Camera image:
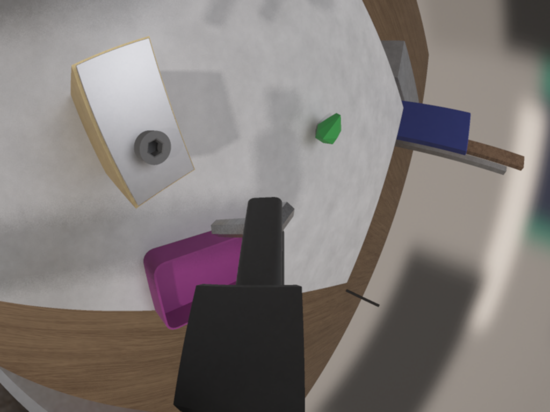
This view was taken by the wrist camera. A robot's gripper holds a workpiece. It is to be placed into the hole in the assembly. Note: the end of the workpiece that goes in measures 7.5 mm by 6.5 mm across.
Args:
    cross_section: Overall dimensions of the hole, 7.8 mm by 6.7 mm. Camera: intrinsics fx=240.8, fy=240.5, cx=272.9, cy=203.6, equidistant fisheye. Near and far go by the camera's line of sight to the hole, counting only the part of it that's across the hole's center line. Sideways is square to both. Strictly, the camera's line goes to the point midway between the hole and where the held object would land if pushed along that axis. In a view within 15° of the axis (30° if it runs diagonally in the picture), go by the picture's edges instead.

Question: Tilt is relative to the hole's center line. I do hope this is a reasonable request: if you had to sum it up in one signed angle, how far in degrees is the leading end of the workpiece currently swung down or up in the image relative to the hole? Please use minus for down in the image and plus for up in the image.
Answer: -20°
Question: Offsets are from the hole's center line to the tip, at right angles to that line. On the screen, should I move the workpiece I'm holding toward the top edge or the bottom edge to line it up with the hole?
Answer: top
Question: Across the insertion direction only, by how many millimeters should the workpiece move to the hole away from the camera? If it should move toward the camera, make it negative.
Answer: -31 mm
